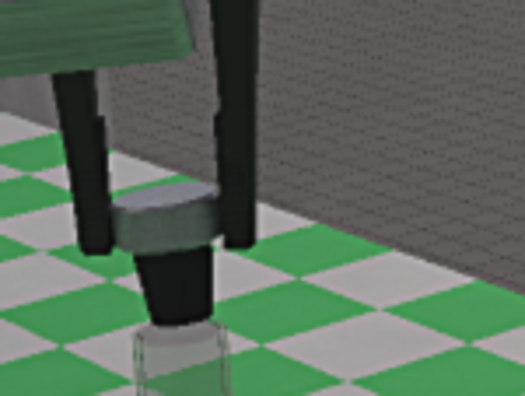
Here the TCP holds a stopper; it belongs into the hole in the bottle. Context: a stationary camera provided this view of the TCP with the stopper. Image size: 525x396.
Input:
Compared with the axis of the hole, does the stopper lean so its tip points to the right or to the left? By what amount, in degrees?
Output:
4° right
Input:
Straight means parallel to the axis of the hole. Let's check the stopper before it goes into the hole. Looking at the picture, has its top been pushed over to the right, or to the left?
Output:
Left
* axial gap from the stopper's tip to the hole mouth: 0.9 mm
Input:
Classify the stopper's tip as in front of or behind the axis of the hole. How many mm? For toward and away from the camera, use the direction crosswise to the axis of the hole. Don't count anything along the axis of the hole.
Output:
Can't tell exactly from this view: somewhere between 2.0 mm in front and 9.0 mm behind. A closer look or another angle would help.
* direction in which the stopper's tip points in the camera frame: [0.14, 0.99, 0.05]
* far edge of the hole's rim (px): (178, 318)
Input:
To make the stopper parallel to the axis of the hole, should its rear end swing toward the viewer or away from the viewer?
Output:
toward
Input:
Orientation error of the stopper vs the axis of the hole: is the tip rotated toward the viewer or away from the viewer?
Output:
toward
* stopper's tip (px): (182, 318)
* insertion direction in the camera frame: [0.07, 0.99, 0.13]
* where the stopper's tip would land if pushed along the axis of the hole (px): (182, 322)
